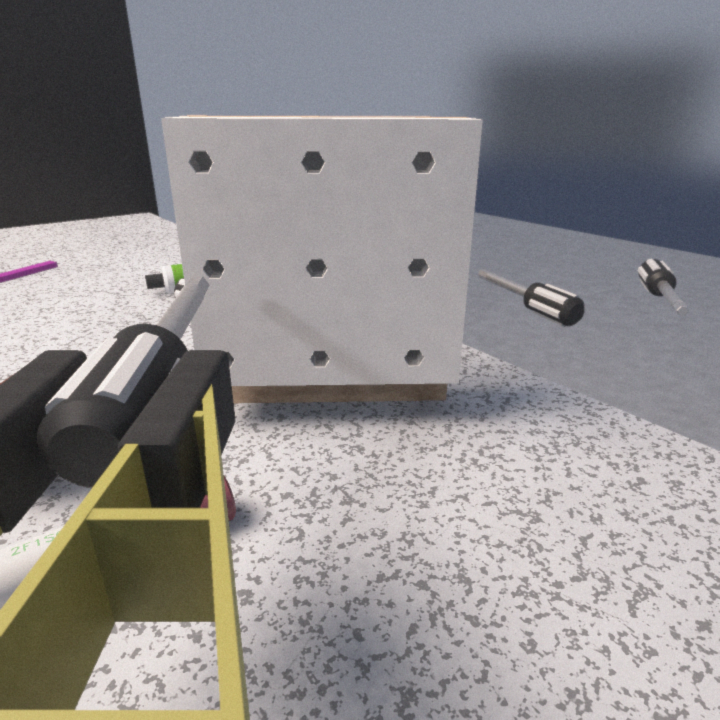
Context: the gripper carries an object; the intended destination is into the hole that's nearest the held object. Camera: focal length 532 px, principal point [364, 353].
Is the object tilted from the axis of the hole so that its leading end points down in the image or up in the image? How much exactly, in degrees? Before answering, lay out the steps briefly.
Leading end at [198, 284]
50 mm back along its center line: [159, 345]
If it were straight, that would be at [150, 344]
The difference has a component of 0.7 px down in the image
At about 3.66 px/mm, that's 0.7 / 3.66 = 0.2 mm
Its tail end leans asin(0.2 / 50) = 0° that way
Final answer: 0°
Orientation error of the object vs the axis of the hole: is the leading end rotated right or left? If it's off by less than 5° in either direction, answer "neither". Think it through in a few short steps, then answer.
Leading end at [198, 284]
50 mm back along its center line: [159, 345]
If it were straight, that would be at [150, 344]
The difference has a component of 9.1 px right
At about 3.99 px/mm, that's 9.1 / 3.99 = 2.3 mm
Its tail end leans asin(2.3 / 50) = 3° that way, so its leading end points left
Final answer: neither
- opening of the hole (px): [213, 269]
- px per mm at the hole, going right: 2.7
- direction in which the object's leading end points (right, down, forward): [-0.08, -0.42, 0.90]
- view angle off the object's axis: 21°
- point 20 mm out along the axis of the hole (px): [200, 285]
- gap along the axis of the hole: 22.0 mm
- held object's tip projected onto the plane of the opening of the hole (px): [213, 266]
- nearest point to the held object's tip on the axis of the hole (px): [199, 287]
